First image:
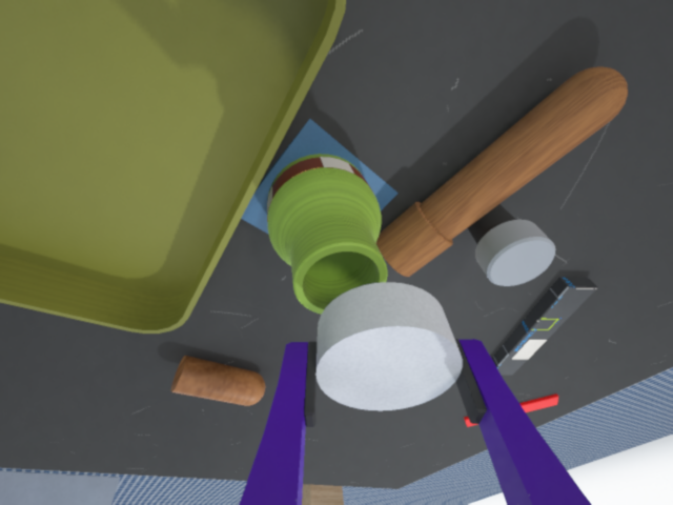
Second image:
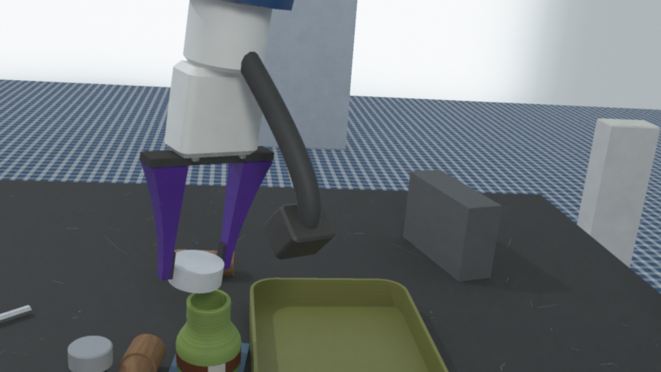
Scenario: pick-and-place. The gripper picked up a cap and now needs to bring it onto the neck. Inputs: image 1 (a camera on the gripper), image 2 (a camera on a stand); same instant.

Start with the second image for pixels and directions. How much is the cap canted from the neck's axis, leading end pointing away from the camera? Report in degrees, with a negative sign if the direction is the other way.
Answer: -5

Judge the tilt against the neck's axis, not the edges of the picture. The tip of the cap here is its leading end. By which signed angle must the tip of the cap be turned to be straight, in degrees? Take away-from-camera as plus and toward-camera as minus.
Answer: +5°

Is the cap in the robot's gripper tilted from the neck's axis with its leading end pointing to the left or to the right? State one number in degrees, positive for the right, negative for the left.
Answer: -7

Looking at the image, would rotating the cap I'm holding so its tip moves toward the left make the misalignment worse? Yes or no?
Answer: Yes

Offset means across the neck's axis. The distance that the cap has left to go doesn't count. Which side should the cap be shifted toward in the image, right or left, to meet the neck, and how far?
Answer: Right, 9.1 mm

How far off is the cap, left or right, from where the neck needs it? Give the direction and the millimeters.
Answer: 9.1 mm left
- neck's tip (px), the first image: [341, 283]
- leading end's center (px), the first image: [380, 328]
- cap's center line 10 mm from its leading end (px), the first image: [385, 359]
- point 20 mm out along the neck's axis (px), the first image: [356, 334]
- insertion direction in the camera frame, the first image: [-0.17, -0.58, 0.79]
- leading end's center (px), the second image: [194, 280]
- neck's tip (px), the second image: [208, 300]
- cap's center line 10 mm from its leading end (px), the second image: [196, 267]
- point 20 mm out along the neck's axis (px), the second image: [208, 274]
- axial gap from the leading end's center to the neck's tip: 16.1 mm
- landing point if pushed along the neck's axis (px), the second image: [195, 300]
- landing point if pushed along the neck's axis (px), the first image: [366, 289]

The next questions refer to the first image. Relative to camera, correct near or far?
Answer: Near
